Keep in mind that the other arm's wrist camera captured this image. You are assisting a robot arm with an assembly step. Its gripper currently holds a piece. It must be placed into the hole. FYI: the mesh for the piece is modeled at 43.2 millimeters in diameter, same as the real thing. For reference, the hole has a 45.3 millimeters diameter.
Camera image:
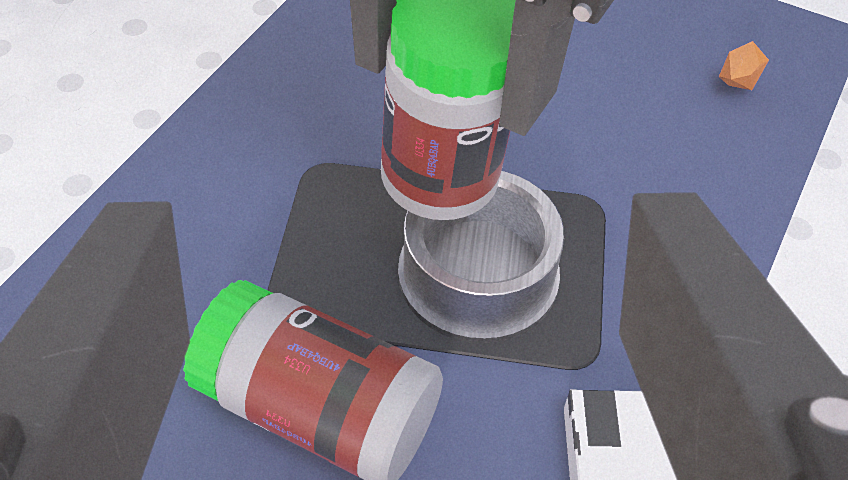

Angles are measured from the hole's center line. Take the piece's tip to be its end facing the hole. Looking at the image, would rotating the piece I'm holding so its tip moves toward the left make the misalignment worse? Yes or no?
Yes
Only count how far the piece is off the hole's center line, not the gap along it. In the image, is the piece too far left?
Yes
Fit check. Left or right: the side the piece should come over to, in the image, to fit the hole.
Right
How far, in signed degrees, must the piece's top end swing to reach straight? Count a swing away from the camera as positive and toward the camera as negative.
+4°
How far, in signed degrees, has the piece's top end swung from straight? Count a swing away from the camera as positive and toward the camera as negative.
-4°
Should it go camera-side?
Yes.
